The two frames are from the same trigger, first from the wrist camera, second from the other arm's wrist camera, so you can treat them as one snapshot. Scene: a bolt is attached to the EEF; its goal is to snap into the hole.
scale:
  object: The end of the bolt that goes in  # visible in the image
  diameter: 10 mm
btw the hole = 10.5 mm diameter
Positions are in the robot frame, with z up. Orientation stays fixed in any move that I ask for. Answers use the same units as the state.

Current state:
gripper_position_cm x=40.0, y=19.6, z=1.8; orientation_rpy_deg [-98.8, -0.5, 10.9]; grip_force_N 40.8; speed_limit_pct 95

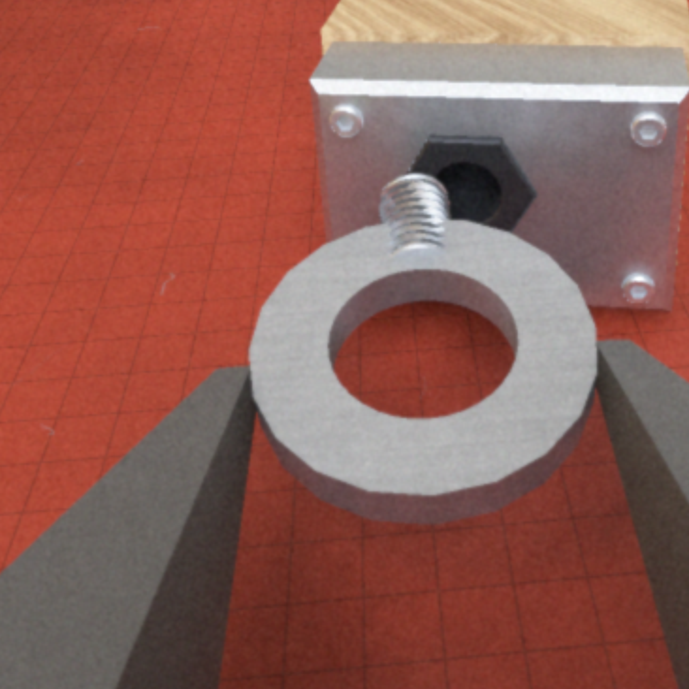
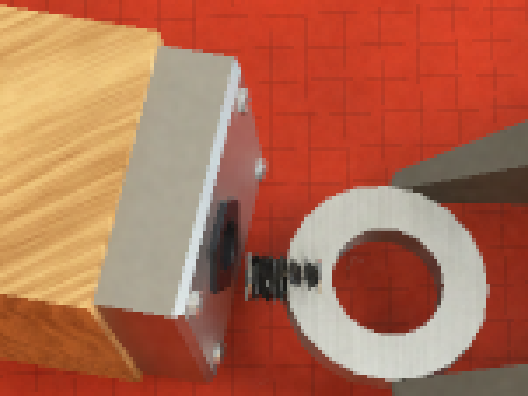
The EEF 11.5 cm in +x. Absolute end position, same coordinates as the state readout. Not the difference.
x=51.5, y=19.6, z=1.8
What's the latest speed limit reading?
95%
